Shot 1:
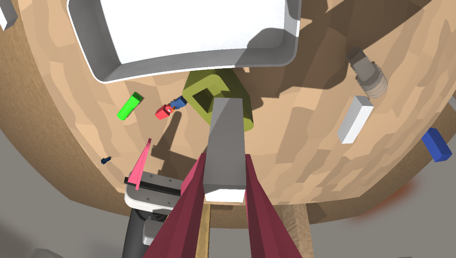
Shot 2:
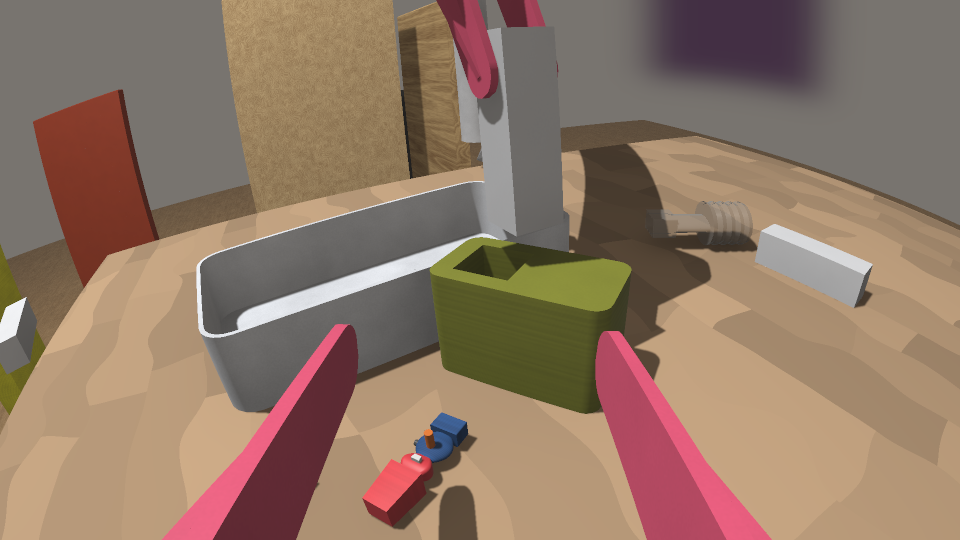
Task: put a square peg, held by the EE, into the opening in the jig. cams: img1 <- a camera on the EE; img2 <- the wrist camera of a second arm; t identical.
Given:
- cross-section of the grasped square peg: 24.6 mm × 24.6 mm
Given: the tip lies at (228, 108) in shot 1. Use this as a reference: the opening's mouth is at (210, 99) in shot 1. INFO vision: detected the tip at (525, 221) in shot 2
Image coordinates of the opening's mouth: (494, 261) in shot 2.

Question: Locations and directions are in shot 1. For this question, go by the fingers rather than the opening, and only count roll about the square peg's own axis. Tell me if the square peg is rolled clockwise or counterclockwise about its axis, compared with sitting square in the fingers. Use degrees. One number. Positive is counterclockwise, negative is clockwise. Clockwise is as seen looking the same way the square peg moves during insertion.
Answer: 0
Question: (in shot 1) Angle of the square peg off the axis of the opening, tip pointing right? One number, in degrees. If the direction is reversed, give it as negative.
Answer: +1
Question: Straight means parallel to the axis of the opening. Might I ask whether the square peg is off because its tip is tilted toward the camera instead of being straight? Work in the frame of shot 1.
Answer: No
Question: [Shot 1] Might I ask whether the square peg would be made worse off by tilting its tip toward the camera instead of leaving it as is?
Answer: No
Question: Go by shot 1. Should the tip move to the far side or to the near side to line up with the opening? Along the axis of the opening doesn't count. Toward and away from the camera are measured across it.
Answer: Far side
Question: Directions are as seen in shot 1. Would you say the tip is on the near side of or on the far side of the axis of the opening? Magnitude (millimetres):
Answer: Near side, 2 mm
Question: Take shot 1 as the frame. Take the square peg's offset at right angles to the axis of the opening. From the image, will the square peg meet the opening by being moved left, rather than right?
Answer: Yes
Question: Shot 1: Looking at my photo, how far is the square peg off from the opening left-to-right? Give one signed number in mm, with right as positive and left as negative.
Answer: +17 mm
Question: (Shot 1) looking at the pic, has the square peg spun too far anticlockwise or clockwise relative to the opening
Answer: clockwise
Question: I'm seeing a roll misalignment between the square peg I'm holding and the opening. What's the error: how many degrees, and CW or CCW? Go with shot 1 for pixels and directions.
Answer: 32° CW
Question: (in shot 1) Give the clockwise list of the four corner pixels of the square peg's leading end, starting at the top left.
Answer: (214, 97), (242, 98), (240, 119), (215, 118)
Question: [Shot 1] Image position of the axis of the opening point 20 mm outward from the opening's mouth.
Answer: (208, 112)
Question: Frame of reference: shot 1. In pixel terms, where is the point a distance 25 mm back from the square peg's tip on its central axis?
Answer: (227, 127)
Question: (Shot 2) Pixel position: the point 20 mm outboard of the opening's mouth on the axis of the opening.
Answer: (492, 219)
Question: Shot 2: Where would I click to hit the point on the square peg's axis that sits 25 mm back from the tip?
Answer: (521, 167)
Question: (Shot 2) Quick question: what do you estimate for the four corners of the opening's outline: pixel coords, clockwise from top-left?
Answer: (452, 268), (482, 244), (534, 254), (507, 280)
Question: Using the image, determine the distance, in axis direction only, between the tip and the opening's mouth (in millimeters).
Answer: 15 mm
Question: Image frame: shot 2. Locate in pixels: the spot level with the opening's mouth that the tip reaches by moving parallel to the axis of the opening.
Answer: (525, 251)
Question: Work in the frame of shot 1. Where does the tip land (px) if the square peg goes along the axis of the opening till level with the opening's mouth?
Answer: (228, 99)
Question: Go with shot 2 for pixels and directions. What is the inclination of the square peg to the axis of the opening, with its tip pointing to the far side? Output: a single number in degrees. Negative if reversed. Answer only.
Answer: -1
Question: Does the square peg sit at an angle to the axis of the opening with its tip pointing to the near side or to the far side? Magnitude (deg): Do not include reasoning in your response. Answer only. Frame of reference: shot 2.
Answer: Near side, 1 degree
